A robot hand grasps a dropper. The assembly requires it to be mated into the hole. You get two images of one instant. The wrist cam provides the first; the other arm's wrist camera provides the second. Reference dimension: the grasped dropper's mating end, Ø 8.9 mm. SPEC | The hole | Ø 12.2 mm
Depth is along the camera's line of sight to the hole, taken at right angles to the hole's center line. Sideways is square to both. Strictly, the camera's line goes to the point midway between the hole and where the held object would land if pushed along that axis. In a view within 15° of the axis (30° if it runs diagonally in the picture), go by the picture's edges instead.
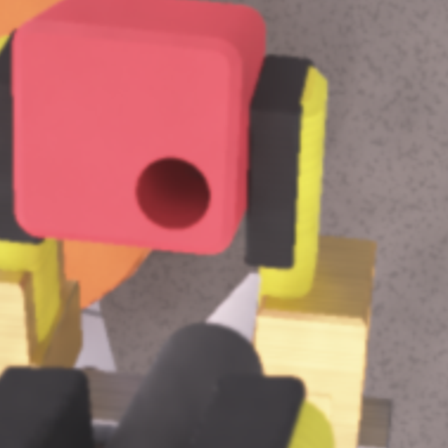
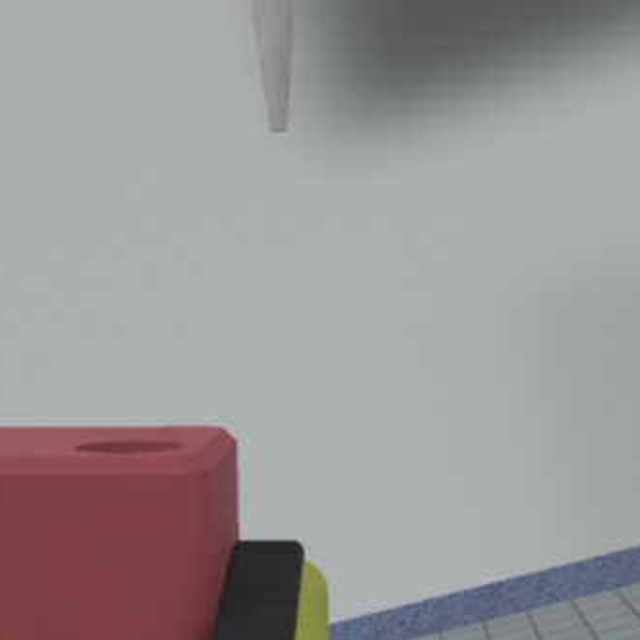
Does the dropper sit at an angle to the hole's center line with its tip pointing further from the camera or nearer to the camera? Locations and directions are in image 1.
nearer

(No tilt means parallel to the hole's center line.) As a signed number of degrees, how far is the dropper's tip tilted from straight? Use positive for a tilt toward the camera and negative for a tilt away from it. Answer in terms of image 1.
+2°

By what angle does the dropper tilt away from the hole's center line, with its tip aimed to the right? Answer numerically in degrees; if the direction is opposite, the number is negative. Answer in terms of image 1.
2

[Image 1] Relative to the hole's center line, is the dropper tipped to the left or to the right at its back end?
left
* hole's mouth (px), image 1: [173, 194]
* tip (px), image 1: [254, 278]
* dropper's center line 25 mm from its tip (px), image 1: [222, 346]
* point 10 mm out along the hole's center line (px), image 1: [162, 211]
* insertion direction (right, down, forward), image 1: [0.02, -0.41, 0.91]
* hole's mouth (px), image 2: [129, 446]
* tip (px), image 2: [278, 130]
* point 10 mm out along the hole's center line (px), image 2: [126, 355]
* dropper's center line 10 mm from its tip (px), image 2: [273, 25]
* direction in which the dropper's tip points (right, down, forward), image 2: [0.05, 0.97, 0.24]
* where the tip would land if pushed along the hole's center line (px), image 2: [281, 448]
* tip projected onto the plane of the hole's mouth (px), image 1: [278, 214]

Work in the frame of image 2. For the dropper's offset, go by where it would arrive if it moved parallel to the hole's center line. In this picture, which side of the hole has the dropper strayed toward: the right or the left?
It has strayed toward the right.

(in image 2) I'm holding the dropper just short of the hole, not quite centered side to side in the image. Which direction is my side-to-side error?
Rightward.
